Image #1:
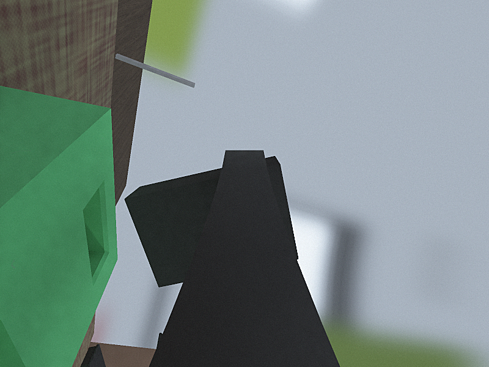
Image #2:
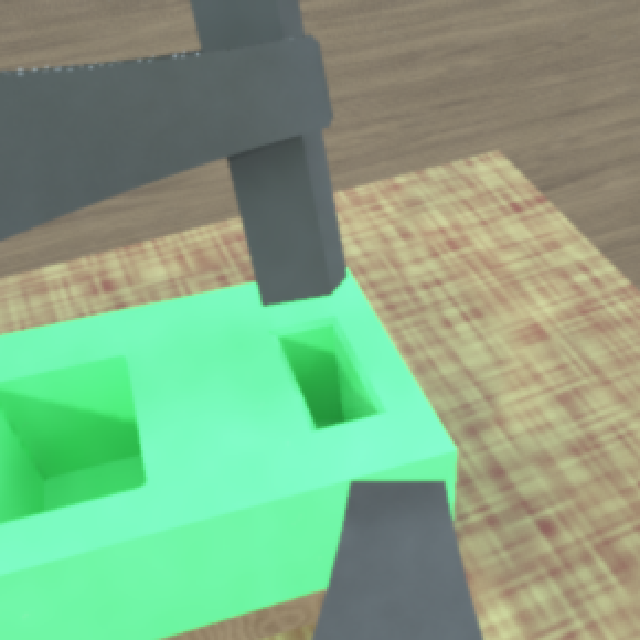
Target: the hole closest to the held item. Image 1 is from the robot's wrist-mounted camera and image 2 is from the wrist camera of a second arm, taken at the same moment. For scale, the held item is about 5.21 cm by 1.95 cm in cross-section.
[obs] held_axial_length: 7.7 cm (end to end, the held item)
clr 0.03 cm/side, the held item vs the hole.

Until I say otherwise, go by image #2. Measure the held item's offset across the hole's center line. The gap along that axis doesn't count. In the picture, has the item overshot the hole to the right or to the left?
It has overshot to the left.
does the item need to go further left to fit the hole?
no
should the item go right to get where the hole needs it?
yes
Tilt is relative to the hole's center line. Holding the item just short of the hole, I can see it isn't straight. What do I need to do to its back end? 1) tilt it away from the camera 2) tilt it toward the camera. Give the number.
2
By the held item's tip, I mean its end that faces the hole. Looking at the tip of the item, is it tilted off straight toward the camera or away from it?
Toward
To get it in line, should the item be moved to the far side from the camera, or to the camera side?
To the camera side, 4.1 mm.
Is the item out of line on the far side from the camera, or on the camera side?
On the far side from the camera, 4.1 mm.
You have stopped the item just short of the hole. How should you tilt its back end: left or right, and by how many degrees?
Right, 4°
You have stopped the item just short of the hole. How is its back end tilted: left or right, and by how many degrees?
Left, 4°
